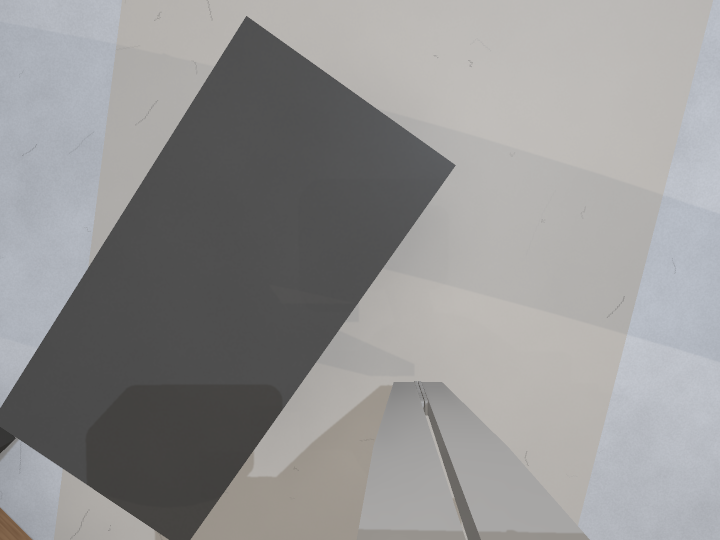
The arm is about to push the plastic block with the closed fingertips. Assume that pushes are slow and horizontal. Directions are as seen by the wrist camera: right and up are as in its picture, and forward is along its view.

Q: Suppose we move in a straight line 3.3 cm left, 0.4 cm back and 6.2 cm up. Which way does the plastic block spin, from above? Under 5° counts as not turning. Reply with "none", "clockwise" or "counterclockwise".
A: counterclockwise

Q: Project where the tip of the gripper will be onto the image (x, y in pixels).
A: (331, 225)

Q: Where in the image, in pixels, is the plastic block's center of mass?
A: (251, 284)

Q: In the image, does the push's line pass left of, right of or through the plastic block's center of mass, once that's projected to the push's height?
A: Right of it
